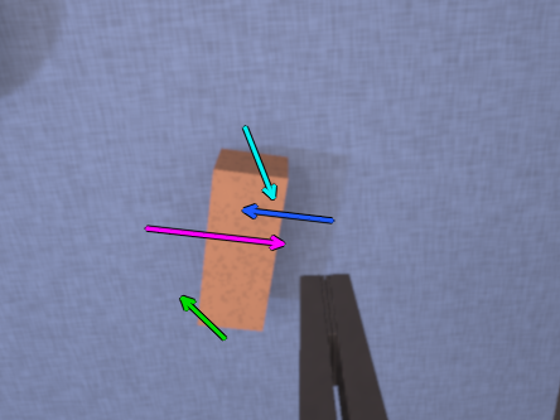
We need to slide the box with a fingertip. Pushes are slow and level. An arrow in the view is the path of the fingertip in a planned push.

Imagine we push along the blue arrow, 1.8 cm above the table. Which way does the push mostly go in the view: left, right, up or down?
left

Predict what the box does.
It slides, and turns counterclockwise by about 25° (seen from above).
